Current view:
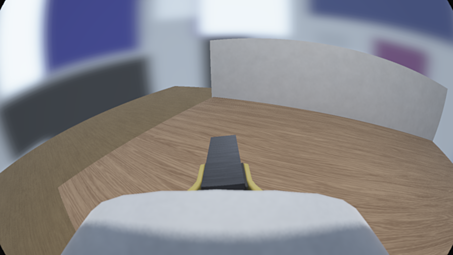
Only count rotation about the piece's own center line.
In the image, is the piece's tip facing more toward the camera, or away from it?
Away
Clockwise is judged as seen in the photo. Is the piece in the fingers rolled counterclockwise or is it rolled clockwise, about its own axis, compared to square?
Counterclockwise
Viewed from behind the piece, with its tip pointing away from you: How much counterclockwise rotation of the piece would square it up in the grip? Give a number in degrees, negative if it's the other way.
-5.0
